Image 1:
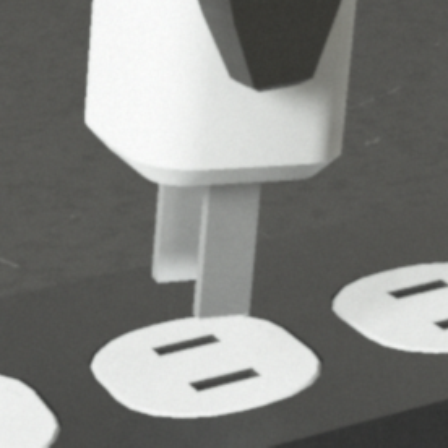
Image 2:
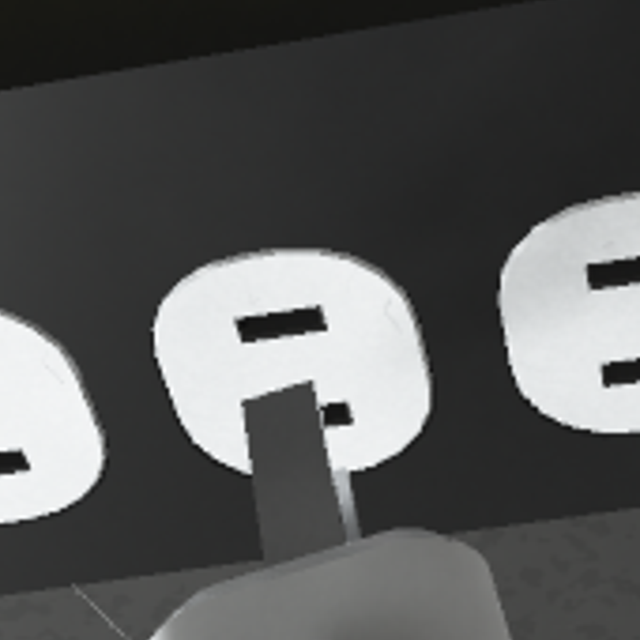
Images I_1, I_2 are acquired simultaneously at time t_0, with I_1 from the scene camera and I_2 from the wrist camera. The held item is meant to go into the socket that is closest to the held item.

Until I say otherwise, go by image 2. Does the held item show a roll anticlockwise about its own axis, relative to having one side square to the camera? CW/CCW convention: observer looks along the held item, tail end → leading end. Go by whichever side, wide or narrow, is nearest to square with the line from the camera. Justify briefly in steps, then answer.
Across its leading end, its midline runs from (261, 447) to (330, 425)
Square to the camera, that would run from (260, 444) to (331, 428)
So it's rolled about 7° anticlockwise
So: yes
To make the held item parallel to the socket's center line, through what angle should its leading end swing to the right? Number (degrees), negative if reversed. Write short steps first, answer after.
Leading end at (296, 436)
10 mm back along its center line: (315, 540)
If it were straight, that would be at (294, 539)
The difference has a component of 20.1 px to the right
At about 12.31 px/mm, that's 20.1 / 12.31 = 1.6 mm
Its tail end leans asin(1.6 / 10) = 9° that way, so its leading end points to the left
So: 9
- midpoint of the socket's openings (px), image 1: (205, 361)
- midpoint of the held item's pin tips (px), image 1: (199, 297)
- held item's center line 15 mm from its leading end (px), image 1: (209, 176)
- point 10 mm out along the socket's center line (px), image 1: (197, 282)
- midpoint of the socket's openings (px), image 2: (295, 372)
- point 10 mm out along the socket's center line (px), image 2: (294, 464)
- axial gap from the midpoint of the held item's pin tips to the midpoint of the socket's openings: 7.7 mm
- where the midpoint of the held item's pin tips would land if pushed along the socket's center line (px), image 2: (297, 366)
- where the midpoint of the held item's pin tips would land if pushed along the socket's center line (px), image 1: (205, 359)
